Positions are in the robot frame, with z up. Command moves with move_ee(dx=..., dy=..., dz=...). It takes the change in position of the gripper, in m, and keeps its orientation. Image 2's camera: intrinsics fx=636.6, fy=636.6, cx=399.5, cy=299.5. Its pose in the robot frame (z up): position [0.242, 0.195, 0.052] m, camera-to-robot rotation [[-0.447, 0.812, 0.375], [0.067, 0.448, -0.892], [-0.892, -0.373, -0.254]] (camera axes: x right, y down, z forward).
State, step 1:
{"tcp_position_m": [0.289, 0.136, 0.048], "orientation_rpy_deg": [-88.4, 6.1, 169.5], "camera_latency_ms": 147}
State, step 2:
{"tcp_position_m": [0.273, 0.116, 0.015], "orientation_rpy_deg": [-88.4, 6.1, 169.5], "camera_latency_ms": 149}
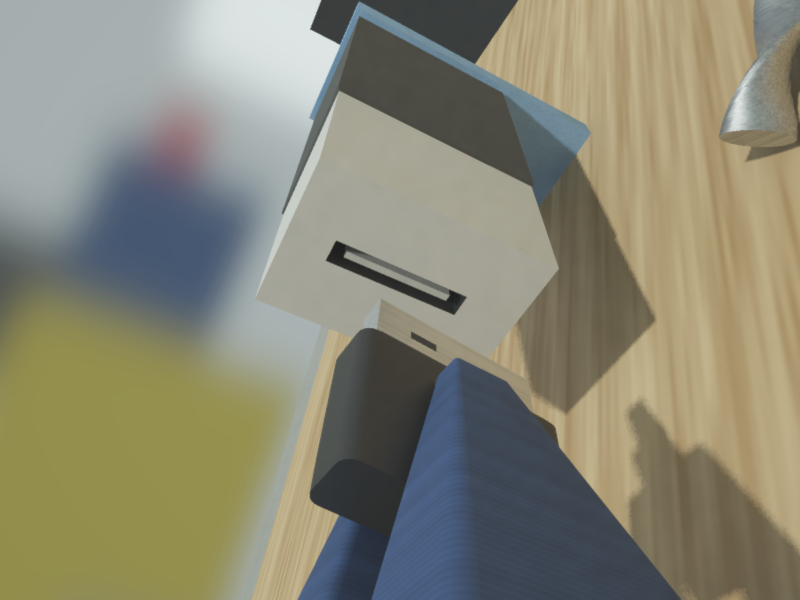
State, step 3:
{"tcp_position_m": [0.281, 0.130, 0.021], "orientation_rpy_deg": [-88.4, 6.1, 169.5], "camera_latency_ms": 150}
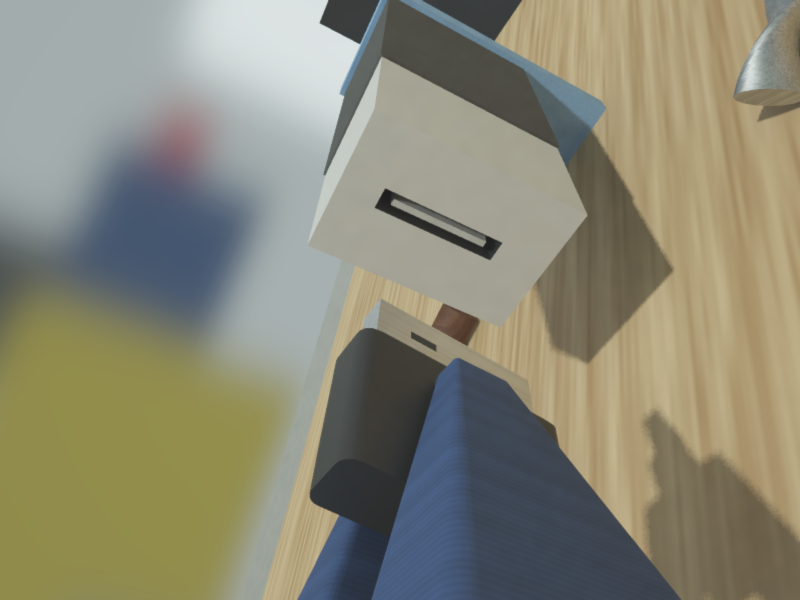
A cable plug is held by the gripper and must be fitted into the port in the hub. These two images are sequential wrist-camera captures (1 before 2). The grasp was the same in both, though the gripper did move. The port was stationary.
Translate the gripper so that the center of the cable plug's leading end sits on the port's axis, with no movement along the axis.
move_ee(dx=0.002, dy=0.000, dz=-0.001)
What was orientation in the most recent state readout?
[-88.4, 6.1, 169.5]
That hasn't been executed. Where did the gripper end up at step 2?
[0.273, 0.116, 0.015]
